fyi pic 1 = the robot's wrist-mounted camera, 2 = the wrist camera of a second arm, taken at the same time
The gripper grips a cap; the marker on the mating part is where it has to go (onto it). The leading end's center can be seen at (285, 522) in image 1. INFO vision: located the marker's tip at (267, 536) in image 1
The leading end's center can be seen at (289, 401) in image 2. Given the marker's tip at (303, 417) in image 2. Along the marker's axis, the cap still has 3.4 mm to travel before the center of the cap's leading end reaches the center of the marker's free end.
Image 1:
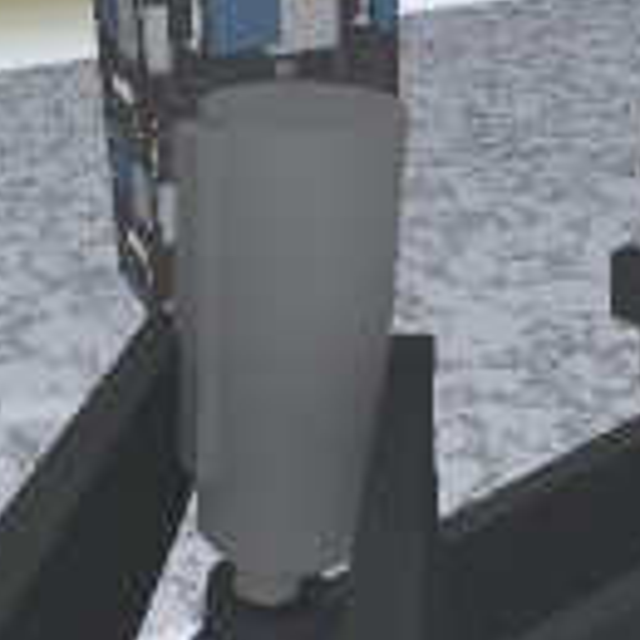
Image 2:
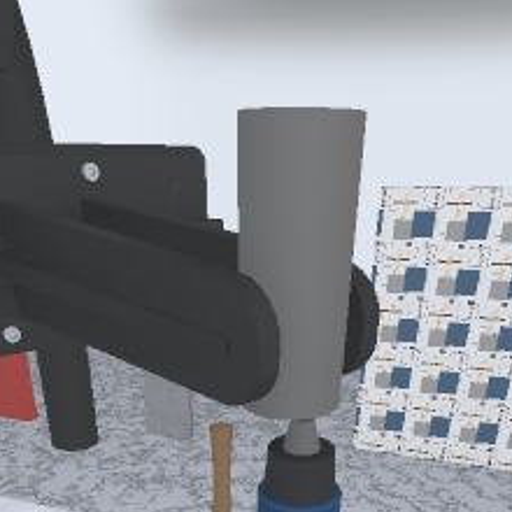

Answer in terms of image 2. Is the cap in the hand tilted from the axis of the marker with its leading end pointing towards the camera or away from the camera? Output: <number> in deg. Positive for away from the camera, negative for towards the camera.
1
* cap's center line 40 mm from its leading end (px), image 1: (301, 165)
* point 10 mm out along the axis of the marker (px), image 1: (269, 458)
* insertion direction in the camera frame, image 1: [0.00, 0.92, 0.40]
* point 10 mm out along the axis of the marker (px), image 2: (305, 367)
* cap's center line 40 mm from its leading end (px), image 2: (299, 157)
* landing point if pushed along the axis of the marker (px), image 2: (288, 417)
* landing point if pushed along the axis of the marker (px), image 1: (285, 549)
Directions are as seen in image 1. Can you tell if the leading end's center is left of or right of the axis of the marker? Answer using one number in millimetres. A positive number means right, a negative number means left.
1.9
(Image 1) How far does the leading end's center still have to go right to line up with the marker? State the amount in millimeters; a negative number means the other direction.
-1.9
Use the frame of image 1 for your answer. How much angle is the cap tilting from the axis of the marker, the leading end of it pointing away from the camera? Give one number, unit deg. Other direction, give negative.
-1
